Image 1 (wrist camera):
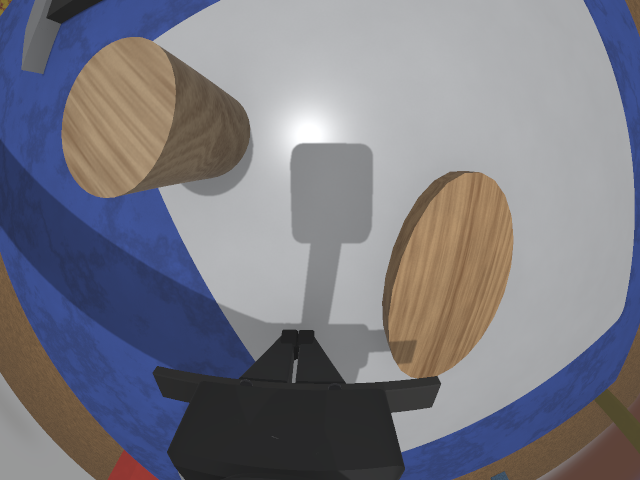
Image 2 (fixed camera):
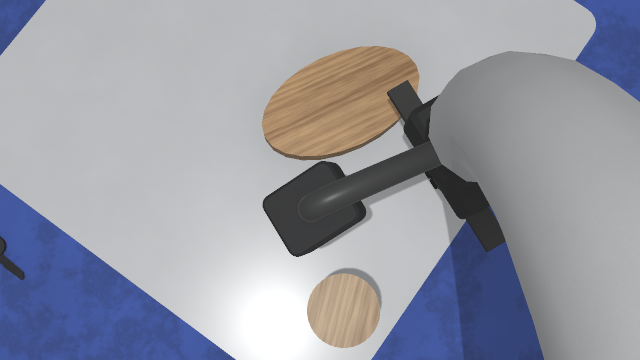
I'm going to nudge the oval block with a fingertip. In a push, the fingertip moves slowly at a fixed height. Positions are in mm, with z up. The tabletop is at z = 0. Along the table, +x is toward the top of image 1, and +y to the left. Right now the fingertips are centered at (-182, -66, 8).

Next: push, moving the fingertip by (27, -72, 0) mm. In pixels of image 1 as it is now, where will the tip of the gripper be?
(432, 290)

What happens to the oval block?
It slides along with almost no turn.
